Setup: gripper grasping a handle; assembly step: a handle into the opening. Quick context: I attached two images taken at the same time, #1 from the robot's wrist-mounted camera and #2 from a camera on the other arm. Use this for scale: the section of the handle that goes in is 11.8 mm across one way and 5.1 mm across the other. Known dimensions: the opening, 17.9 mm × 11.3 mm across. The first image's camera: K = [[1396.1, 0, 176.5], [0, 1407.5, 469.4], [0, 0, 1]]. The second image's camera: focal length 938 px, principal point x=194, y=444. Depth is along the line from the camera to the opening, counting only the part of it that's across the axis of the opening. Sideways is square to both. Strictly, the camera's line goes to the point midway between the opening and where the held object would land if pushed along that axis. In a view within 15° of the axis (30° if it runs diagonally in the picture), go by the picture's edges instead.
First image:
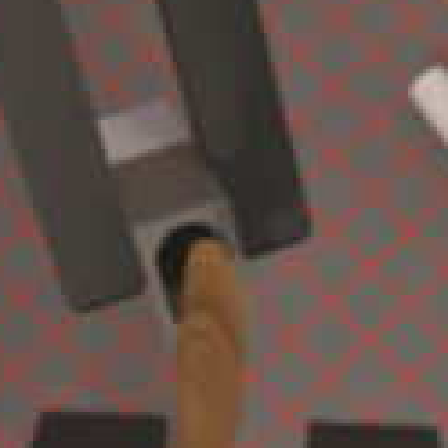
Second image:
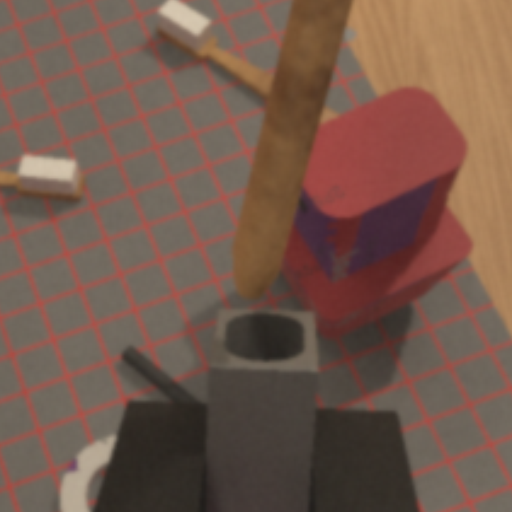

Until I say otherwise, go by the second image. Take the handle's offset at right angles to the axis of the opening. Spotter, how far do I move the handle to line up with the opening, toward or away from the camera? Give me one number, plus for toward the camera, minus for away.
-4.0 mm
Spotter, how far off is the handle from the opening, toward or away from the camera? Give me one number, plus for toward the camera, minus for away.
+4.0 mm
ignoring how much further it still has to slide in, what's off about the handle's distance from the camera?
it's too close
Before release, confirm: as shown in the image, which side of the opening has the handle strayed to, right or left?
Left
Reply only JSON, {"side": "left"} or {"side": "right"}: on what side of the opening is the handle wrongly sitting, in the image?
{"side": "left"}
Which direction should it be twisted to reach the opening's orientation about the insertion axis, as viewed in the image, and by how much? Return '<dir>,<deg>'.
clockwise,11
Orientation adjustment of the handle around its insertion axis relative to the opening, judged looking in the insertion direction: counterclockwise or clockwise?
clockwise
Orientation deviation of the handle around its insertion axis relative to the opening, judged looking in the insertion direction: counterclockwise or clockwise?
counterclockwise
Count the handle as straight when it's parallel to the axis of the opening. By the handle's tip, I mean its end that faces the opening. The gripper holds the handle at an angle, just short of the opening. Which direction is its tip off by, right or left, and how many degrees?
Left, 12 degrees
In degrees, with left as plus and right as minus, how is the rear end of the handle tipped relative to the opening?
-12°
